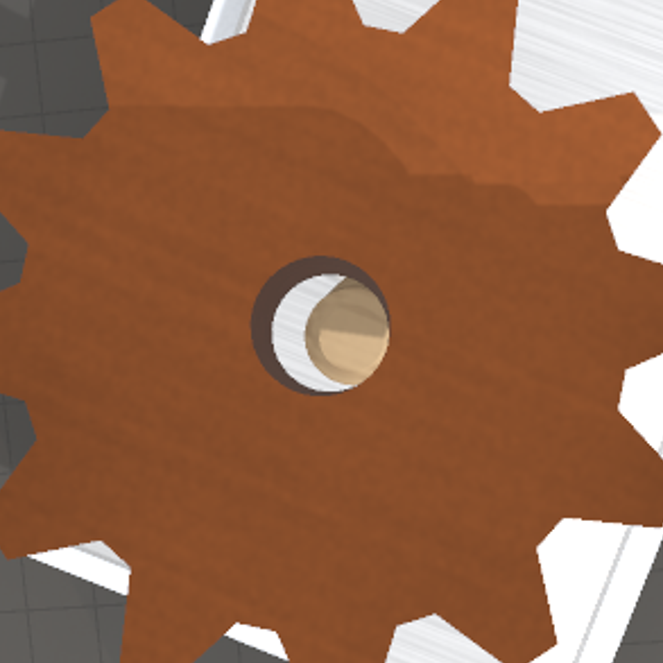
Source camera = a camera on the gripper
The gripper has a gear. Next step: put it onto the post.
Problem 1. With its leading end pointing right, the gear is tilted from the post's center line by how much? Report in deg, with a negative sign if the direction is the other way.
-4
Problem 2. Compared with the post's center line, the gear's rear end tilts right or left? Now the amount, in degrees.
4° right
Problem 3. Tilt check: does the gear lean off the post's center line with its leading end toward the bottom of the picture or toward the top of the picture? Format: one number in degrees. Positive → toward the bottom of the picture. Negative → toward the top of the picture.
+8
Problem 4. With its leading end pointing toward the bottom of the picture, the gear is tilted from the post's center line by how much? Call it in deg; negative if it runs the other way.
+8
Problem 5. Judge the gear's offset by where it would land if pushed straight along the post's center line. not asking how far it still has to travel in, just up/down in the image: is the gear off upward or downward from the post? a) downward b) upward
b
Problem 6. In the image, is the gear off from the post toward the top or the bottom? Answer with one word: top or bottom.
top
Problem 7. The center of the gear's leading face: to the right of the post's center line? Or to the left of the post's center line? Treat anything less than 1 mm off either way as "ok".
ok
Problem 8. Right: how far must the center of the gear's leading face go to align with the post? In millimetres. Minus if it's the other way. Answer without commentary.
-0.2
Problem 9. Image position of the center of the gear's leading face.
[330, 332]
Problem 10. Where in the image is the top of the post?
[351, 338]
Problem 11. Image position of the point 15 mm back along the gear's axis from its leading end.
[324, 328]
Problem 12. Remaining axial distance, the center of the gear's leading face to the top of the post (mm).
Hard to tell from nearly end-on: probably 15 to 32 mm. A look from the side would settle it.
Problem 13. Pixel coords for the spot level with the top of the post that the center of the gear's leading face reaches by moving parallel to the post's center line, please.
[353, 305]
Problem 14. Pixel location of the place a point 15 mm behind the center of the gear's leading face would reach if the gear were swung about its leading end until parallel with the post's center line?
[309, 357]
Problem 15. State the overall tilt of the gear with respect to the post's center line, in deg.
9
